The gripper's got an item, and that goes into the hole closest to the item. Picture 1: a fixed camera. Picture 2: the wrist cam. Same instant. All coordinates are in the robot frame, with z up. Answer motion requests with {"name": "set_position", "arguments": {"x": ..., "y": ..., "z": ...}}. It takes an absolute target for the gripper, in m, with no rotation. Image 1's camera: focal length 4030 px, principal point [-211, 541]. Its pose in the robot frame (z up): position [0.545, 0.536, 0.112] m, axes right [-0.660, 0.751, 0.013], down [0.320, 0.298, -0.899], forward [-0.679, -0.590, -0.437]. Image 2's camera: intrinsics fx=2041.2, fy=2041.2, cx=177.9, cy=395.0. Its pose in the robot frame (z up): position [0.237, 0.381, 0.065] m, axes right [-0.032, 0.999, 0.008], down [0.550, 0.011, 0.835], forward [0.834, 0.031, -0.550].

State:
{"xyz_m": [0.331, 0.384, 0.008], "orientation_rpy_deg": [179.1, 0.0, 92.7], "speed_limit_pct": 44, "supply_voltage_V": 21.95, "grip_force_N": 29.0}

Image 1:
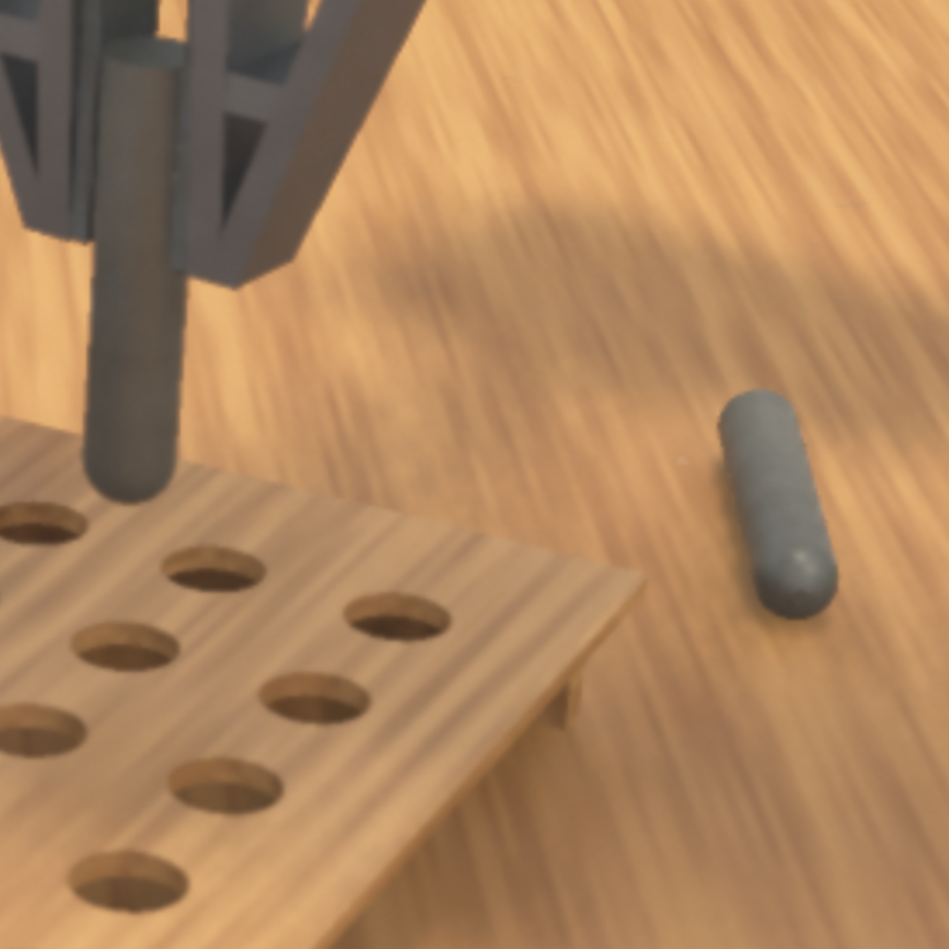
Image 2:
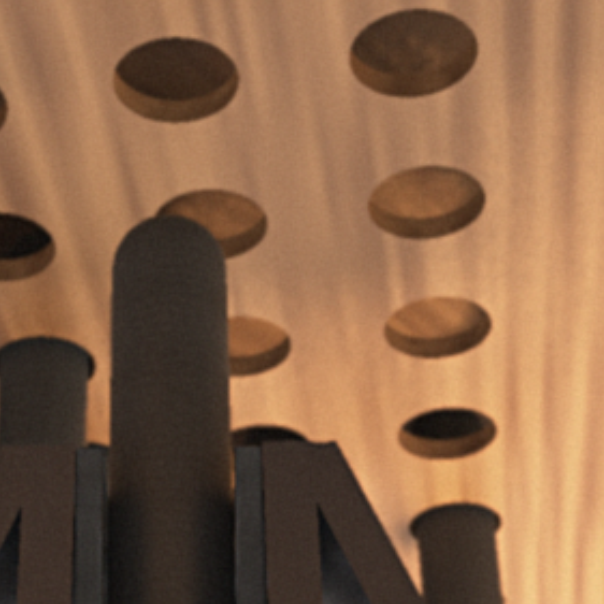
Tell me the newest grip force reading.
29.0 N
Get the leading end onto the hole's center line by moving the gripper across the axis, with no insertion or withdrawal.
{"name": "set_position", "arguments": {"x": 0.331, "y": 0.384, "z": 0.008}}
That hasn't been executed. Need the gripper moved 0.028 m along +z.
{"name": "set_position", "arguments": {"x": 0.331, "y": 0.384, "z": 0.036}}
